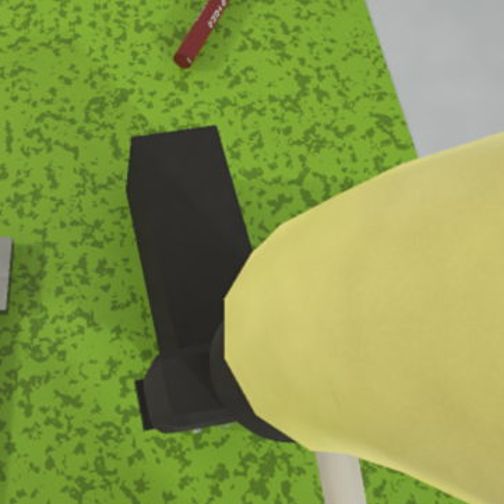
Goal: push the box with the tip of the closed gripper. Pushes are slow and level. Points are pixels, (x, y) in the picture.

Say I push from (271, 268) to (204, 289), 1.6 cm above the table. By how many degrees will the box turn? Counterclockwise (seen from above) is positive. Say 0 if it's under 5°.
-14

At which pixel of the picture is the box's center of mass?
(190, 256)
